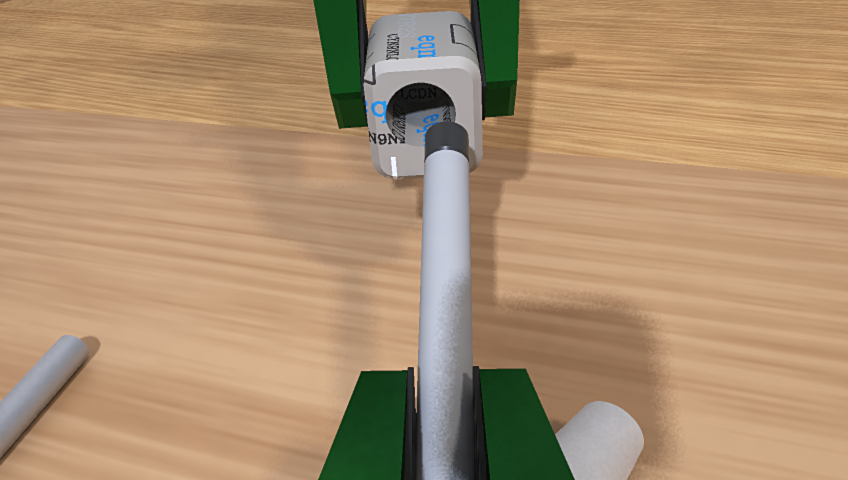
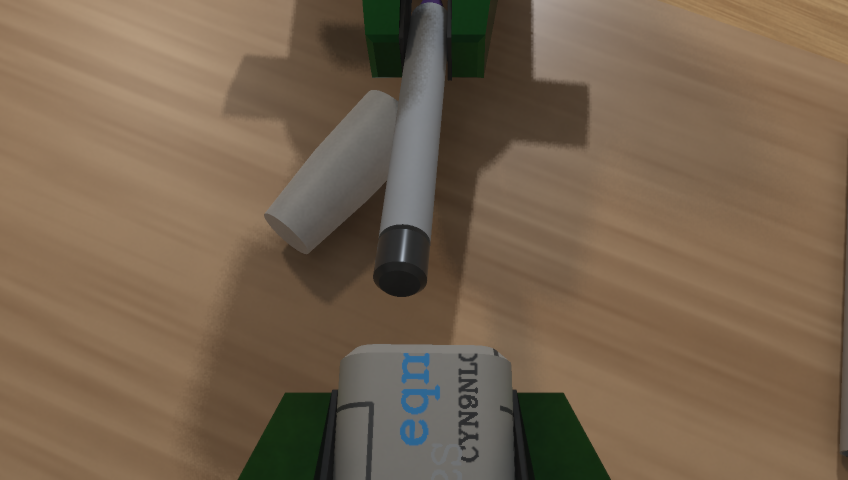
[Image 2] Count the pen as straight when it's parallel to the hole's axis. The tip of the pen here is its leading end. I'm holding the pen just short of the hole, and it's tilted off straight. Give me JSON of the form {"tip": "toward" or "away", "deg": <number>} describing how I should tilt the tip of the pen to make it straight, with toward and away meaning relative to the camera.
{"tip": "away", "deg": 16}
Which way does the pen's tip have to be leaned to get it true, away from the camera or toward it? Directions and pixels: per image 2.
Away
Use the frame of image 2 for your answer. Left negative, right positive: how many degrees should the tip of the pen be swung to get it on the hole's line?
3°
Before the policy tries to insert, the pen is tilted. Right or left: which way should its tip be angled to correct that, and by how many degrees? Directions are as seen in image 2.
Right, 3 degrees
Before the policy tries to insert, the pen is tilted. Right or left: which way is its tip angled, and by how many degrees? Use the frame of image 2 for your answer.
Left, 3 degrees
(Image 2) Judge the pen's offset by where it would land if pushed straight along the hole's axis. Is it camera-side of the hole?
Yes.
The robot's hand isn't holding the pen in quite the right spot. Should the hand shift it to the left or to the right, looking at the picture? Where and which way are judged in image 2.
It should shift it to the right.
